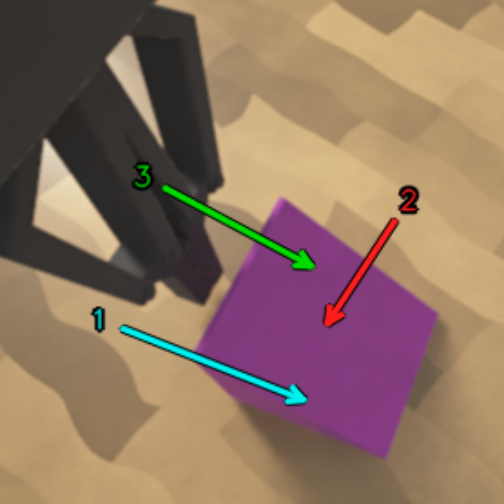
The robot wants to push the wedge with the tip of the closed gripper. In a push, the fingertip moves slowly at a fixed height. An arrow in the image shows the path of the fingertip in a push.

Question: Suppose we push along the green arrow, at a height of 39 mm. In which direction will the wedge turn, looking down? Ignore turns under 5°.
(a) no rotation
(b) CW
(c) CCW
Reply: b
